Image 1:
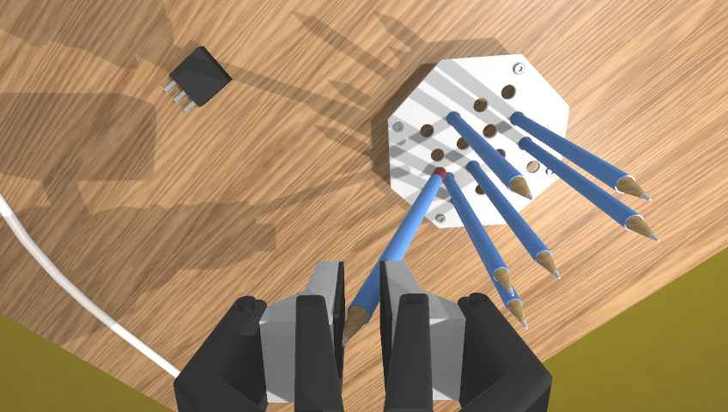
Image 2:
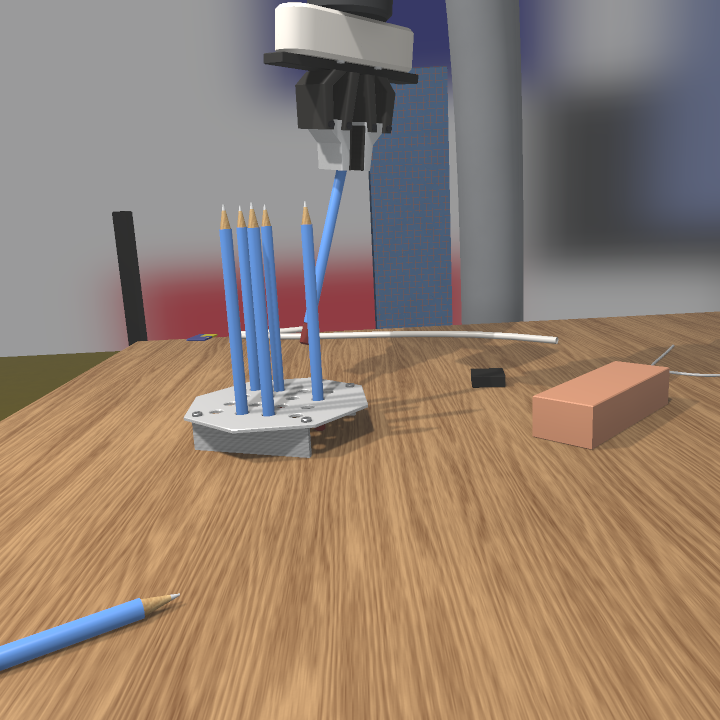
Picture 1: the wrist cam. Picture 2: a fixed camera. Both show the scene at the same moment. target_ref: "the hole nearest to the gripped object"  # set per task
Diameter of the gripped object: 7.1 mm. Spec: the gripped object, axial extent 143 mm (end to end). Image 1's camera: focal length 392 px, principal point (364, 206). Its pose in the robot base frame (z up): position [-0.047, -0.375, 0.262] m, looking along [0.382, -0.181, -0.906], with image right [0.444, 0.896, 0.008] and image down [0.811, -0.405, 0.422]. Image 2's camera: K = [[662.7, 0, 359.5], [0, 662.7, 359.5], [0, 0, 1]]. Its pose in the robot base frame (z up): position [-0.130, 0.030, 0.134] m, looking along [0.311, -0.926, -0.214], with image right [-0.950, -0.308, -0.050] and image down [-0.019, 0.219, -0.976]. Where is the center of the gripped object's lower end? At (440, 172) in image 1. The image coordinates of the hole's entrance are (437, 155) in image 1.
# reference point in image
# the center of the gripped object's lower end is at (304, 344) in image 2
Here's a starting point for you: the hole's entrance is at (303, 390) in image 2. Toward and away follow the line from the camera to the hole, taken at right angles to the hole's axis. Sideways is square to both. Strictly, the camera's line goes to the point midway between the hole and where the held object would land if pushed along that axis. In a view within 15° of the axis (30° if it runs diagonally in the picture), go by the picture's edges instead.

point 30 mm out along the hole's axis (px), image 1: (446, 171)
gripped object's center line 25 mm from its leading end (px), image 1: (431, 187)
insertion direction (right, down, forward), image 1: [-0.01, -0.42, 0.91]
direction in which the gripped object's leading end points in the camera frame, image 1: [0.35, -0.39, 0.85]
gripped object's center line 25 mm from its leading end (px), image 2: (312, 307)
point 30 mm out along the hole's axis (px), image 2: (300, 346)
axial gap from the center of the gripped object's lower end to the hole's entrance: 31 mm
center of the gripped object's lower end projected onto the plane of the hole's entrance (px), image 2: (307, 389)
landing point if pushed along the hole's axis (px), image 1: (431, 155)
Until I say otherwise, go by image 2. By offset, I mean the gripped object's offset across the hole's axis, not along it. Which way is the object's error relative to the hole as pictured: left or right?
Right
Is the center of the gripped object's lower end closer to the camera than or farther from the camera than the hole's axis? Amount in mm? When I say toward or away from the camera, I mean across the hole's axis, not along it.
3 mm farther
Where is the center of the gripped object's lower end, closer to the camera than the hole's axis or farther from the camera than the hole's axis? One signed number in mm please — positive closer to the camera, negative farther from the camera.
-3
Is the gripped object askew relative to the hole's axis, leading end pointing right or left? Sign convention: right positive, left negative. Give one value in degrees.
-16
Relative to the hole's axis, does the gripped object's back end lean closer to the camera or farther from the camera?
farther
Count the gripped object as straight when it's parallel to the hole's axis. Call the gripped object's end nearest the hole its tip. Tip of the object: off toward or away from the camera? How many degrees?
Toward, 14°
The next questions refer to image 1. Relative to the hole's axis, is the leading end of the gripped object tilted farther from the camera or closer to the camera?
farther
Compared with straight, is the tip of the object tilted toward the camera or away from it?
The tip is tilted 12° away from the camera.
